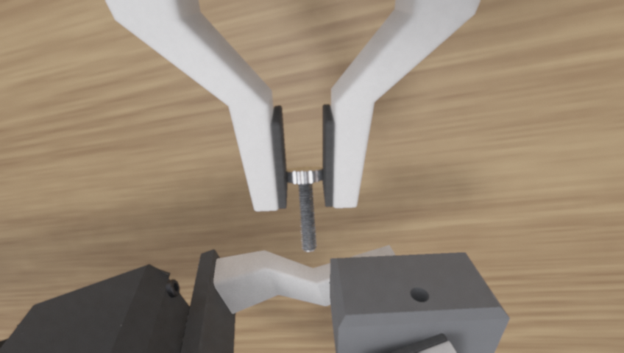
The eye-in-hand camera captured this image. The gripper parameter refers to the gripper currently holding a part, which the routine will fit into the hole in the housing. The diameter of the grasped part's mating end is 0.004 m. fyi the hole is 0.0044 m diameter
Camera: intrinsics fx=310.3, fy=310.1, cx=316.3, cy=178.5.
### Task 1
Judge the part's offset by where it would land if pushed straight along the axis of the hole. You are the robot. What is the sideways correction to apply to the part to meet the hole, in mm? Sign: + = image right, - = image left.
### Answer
+27.9 mm
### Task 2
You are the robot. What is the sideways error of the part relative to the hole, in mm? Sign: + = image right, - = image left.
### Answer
-27.9 mm
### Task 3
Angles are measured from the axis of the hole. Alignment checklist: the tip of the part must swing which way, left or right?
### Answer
left
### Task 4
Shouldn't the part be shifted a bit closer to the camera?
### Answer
Yes
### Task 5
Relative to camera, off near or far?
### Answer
Far
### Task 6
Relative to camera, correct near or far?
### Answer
Near
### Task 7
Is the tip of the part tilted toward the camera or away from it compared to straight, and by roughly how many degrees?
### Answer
Toward the camera, 19°
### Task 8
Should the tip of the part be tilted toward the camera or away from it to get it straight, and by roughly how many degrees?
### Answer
Away from the camera, 19°
